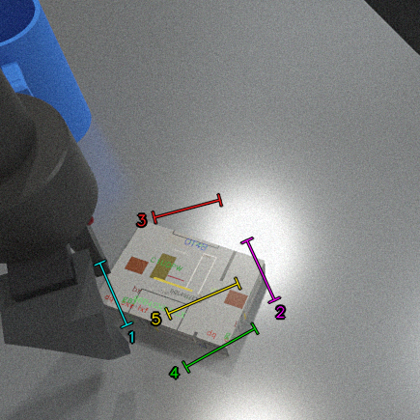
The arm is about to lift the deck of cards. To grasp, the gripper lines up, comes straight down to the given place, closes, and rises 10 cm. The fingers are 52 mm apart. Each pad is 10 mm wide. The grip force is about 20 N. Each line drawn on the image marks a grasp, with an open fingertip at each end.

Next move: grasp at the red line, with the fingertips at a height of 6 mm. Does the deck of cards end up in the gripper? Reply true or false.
false
